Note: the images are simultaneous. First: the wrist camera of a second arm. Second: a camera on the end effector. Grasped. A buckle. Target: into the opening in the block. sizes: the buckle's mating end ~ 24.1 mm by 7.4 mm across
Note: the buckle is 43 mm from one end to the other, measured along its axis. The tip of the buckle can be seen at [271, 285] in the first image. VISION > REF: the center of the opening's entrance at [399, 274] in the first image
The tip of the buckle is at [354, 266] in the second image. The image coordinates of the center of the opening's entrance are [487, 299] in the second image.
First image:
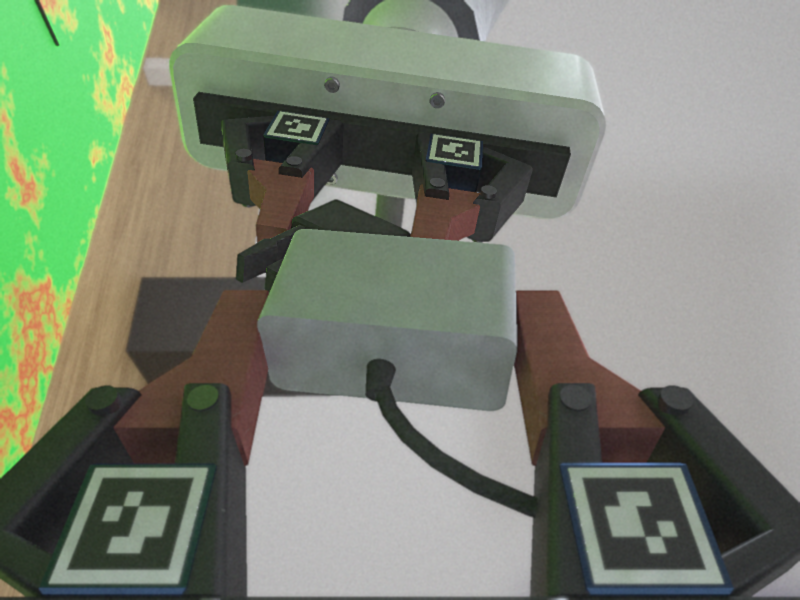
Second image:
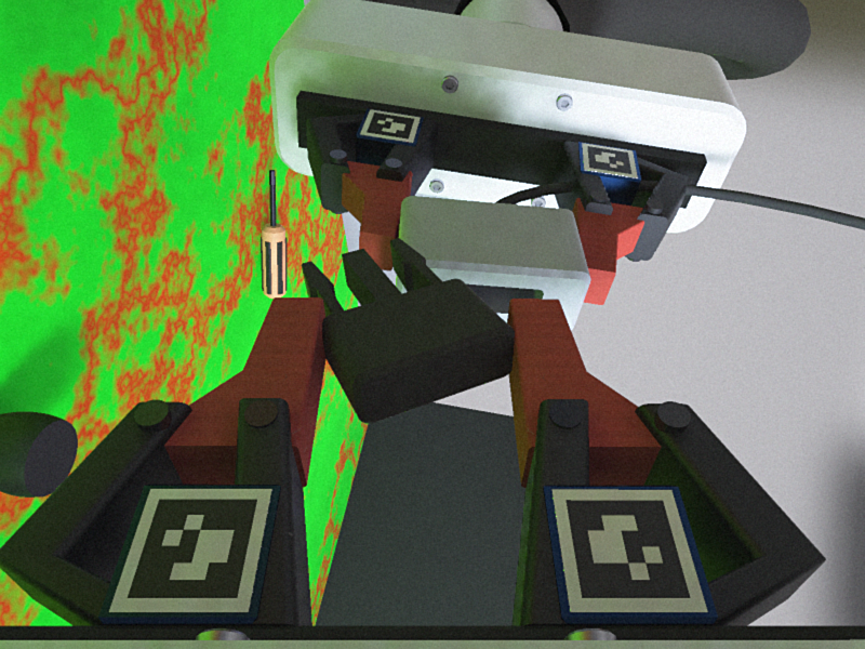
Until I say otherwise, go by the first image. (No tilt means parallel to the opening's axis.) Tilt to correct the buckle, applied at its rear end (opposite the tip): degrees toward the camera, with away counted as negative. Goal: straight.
9°

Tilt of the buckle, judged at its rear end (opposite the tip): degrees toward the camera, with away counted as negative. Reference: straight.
-9°

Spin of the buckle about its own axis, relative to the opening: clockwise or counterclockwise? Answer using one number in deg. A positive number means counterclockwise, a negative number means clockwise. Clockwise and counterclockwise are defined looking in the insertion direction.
8

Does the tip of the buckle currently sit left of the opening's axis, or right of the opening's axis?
Left

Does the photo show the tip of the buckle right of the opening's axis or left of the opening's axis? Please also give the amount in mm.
26 mm left

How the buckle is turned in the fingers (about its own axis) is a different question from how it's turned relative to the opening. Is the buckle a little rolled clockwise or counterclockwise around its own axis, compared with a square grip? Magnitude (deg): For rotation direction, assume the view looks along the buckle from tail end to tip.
5° counterclockwise

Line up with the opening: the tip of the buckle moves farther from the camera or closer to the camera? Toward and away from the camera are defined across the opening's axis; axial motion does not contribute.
Closer

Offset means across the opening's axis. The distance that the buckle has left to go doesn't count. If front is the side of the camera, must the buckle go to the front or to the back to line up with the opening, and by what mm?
To the front, 20 mm.

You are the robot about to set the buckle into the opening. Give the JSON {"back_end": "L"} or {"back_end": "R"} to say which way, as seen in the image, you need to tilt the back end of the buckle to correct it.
{"back_end": "L"}
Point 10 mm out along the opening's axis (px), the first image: [405, 244]
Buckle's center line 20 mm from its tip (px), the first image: [322, 256]
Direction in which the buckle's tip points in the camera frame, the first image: [-0.49, 0.39, -0.78]
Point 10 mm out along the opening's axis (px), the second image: [490, 330]
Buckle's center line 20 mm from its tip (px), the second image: [388, 309]
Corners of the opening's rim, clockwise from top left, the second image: [436, 281], [545, 289], [537, 316], [432, 308]
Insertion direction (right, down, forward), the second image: [0.00, -0.71, 0.70]
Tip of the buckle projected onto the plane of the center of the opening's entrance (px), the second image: [356, 250]
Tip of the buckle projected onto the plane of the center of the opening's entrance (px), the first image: [265, 301]

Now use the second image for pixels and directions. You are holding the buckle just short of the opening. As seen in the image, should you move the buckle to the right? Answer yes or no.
Yes

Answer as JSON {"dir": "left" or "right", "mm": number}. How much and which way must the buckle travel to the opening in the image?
{"dir": "right", "mm": 29}

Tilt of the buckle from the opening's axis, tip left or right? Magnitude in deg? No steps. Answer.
24° left

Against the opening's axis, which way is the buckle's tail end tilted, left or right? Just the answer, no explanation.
Right
